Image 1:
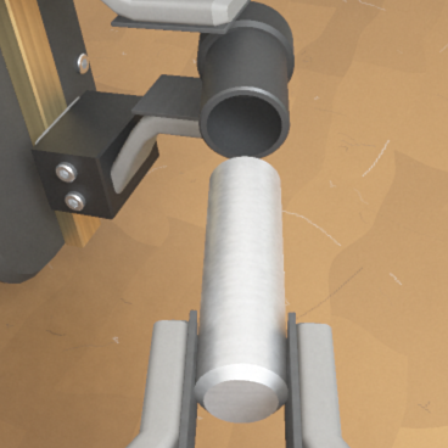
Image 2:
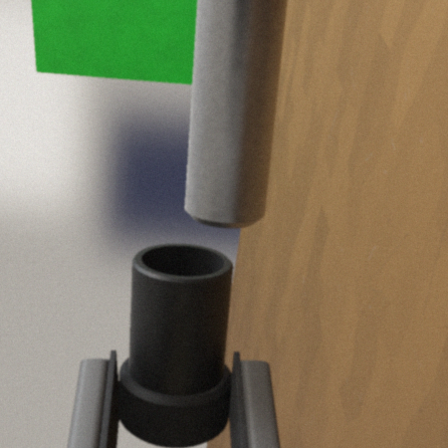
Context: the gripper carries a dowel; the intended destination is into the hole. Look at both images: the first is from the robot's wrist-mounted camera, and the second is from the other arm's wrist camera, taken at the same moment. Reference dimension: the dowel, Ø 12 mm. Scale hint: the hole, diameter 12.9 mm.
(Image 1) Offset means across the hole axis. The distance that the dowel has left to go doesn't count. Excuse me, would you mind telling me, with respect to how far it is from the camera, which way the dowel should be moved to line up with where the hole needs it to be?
Nearer the camera
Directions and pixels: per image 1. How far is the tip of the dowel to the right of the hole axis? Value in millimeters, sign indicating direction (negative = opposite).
0.3
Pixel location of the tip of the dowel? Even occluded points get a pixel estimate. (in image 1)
x=244, y=179
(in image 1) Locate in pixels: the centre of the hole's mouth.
x=244, y=126
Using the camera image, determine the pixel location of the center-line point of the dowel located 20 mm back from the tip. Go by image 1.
x=243, y=266
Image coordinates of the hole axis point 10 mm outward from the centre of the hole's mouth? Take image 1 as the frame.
x=243, y=163
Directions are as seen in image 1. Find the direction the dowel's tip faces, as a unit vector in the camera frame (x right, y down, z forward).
[0.02, -0.64, 0.77]
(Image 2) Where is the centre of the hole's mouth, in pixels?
x=182, y=260
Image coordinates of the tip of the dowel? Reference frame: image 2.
x=224, y=218
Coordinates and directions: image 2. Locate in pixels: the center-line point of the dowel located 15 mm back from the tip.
x=232, y=118
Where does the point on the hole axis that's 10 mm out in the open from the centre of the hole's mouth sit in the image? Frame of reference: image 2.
x=186, y=197
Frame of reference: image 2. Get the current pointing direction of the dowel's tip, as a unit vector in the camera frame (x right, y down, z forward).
[-0.05, 0.94, 0.34]
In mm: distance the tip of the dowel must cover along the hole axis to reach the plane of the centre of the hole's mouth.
7.3 mm
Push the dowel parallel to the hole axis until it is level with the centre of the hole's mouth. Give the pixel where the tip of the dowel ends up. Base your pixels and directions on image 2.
x=220, y=263
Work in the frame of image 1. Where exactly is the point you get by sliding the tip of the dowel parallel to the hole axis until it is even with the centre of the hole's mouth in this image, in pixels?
x=245, y=153
